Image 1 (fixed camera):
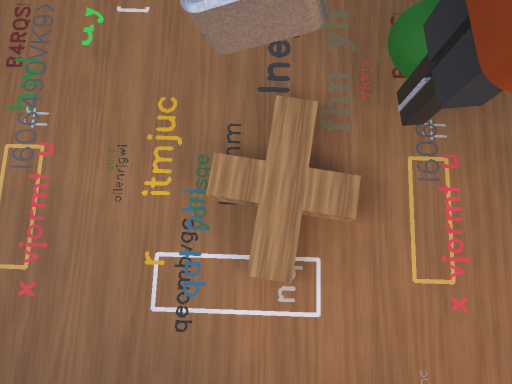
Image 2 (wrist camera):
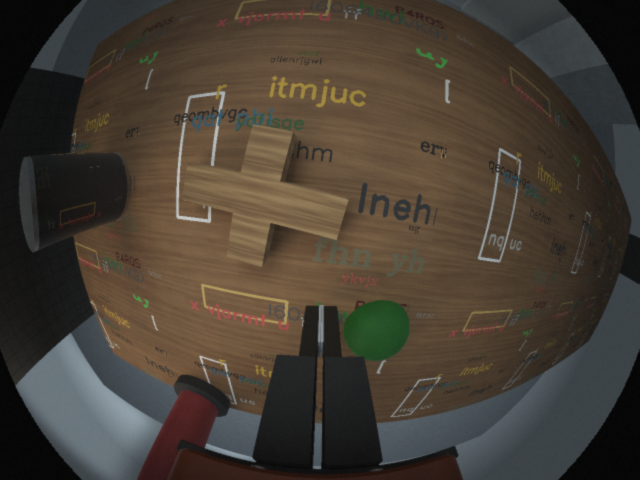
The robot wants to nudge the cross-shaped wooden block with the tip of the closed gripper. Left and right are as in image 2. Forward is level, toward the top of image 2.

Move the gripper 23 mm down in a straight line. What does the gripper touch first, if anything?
The table
